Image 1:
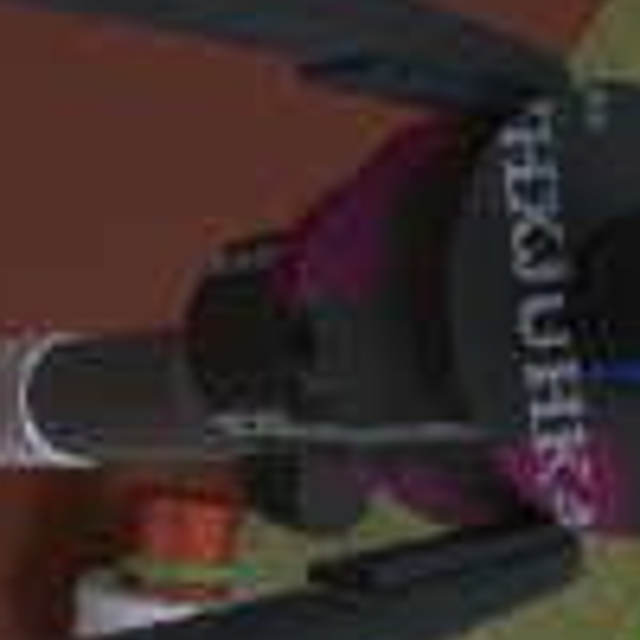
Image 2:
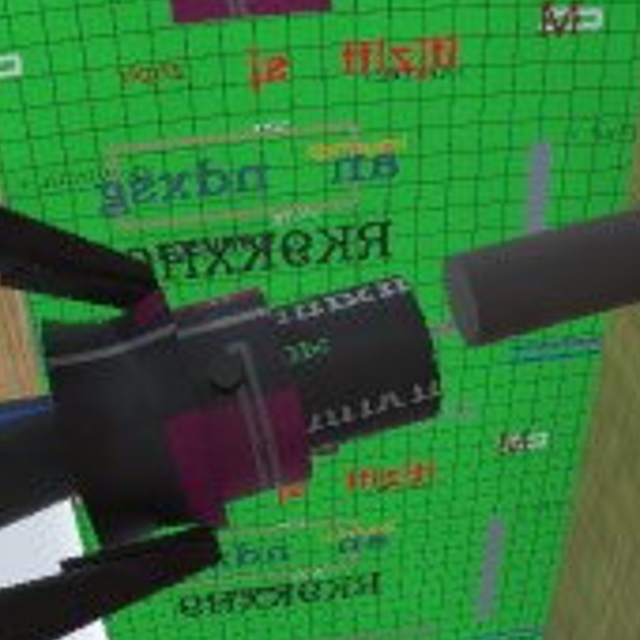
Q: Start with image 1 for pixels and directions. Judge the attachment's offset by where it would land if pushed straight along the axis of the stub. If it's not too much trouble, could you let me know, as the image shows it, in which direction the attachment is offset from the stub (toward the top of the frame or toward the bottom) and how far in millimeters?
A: Toward the top of the frame, 4.8 mm
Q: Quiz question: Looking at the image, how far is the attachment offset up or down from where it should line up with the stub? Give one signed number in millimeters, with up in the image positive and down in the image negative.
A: +4.8 mm
